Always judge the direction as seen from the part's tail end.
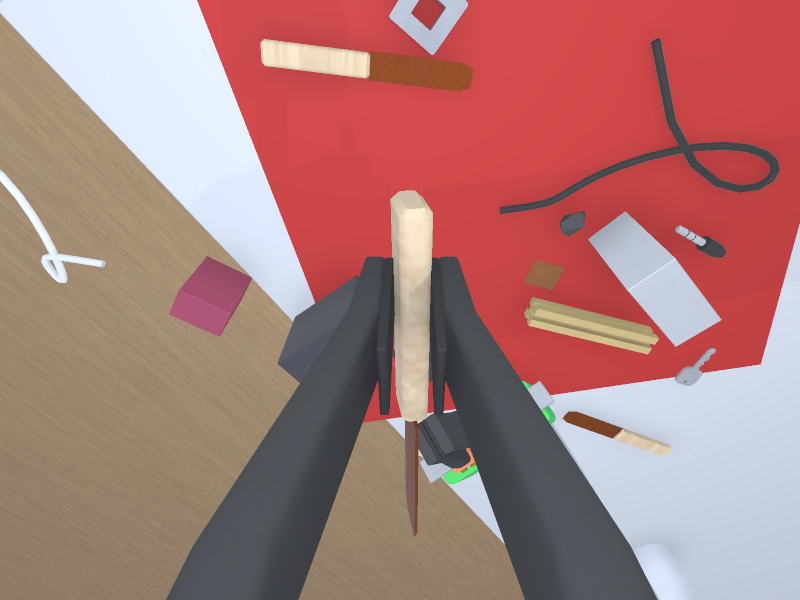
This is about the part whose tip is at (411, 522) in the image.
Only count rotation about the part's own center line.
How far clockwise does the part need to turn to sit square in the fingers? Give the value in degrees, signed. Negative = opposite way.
12
